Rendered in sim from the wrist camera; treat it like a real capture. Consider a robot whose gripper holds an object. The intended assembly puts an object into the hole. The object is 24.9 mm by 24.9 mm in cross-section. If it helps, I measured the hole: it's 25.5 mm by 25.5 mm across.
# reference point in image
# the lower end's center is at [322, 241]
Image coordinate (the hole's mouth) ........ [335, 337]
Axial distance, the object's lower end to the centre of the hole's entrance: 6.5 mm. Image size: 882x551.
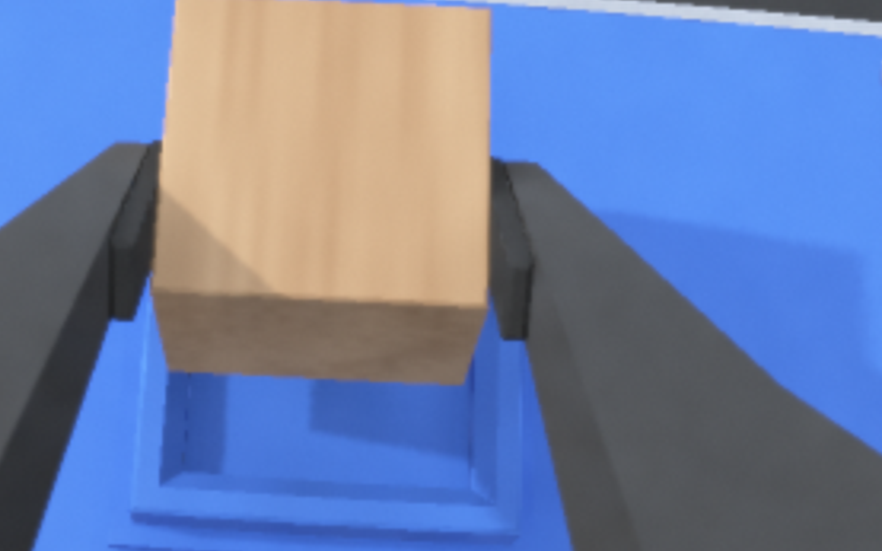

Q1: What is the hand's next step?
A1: Tilt the object's back end 3° right, pivoting on its lower end. Move the object 0.0029 m right and 0.0061 m closer to the camera. Then guide it straight in.

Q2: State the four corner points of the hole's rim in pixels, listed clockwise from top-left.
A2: [202, 194], [479, 213], [474, 484], [182, 466]

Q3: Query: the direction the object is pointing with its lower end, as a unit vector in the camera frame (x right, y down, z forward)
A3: [-0.01, 0.41, 0.91]

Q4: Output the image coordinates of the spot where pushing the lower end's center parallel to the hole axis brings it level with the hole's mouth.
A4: [317, 267]
